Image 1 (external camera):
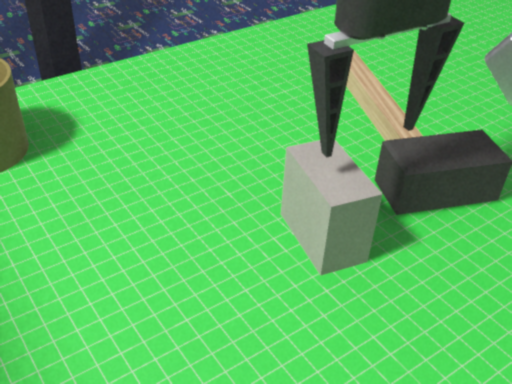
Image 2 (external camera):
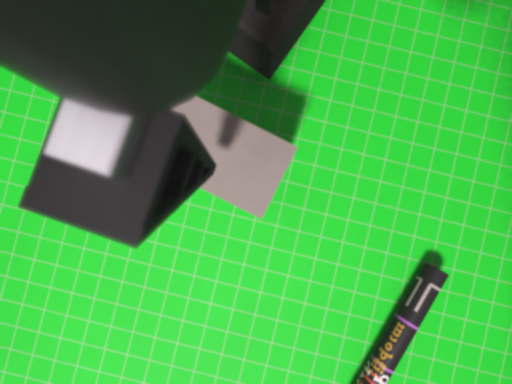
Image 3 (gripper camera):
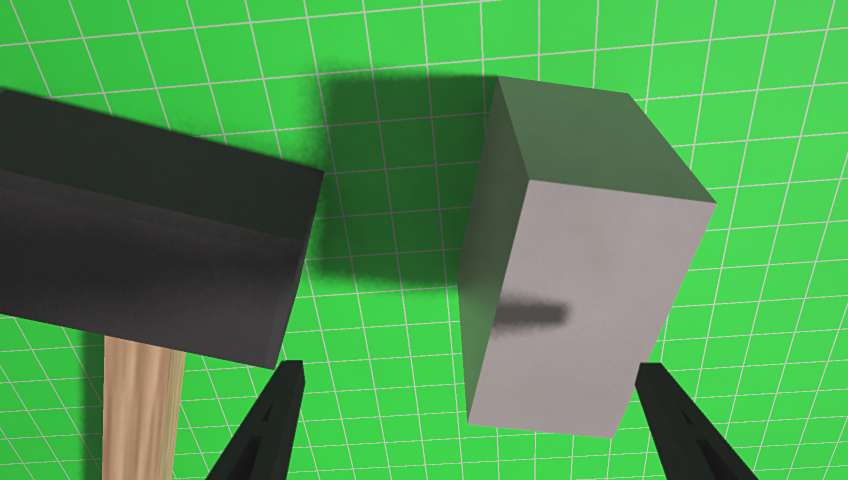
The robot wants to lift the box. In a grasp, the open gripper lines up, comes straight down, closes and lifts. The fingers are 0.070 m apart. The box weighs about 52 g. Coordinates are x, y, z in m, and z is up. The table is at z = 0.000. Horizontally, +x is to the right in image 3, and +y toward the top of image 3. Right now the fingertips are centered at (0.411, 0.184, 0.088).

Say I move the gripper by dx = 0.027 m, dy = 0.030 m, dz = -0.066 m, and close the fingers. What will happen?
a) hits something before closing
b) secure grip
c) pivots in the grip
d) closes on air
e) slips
b

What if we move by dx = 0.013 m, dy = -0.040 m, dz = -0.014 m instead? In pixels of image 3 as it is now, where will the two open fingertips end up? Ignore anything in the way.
(376, 443) and (642, 445)

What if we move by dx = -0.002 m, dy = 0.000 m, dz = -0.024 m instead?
(309, 302) and (599, 304)

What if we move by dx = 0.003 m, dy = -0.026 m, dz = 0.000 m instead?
(328, 452) and (629, 454)

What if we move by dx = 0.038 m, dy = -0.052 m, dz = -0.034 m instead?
(467, 415) and (700, 417)

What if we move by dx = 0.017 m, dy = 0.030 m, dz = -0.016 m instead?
(386, 206) and (725, 208)
